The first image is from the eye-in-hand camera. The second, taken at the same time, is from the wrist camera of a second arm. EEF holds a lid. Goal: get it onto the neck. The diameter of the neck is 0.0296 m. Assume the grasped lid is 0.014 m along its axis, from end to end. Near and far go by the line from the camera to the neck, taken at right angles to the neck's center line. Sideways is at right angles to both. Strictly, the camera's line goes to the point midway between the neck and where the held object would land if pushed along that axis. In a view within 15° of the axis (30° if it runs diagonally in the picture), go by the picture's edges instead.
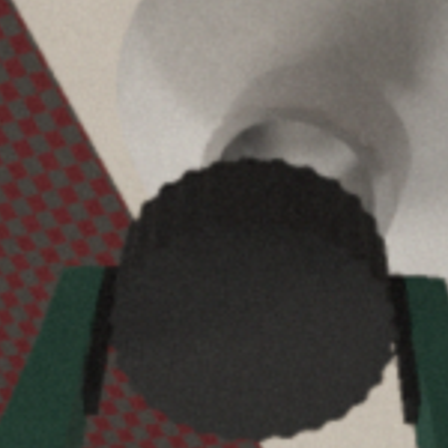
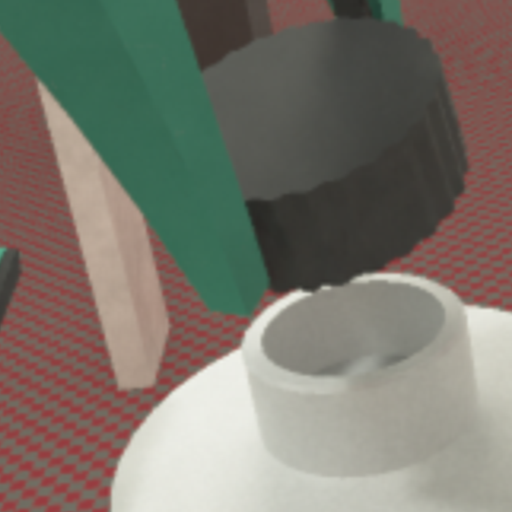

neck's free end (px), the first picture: (294, 192)
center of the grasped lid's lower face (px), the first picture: (254, 268)
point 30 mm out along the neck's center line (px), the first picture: (227, 320)
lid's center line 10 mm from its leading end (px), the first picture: (253, 317)
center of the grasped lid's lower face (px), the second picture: (329, 190)
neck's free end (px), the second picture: (352, 325)
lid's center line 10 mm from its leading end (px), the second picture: (304, 127)
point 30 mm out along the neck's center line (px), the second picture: (312, 109)
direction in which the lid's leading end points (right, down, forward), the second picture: [0.29, 0.78, 0.56]
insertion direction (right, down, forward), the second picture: [0.17, 0.93, 0.33]
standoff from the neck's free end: 19.3 mm
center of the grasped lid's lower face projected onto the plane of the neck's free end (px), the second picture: (354, 325)
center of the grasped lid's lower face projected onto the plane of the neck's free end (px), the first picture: (295, 190)
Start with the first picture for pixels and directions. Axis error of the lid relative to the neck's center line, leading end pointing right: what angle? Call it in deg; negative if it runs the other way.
-16.1
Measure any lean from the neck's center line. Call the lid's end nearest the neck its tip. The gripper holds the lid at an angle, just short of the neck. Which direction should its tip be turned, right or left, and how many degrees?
Right, 16.1 degrees
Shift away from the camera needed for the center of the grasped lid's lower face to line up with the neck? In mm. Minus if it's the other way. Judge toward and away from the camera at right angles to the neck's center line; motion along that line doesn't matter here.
0.4
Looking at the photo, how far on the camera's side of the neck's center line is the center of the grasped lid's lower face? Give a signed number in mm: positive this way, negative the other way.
0.4
